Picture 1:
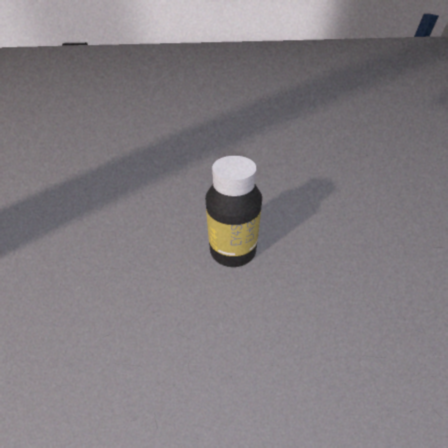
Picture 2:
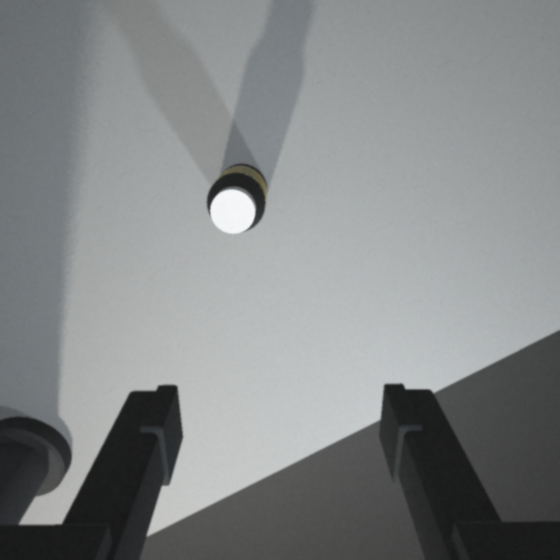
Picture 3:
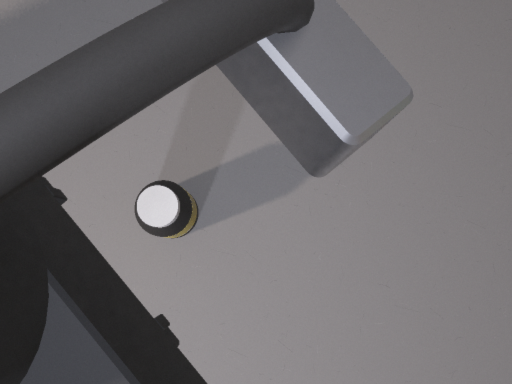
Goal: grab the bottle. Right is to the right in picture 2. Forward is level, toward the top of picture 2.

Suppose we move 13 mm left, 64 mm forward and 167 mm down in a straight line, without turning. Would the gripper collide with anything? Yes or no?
No
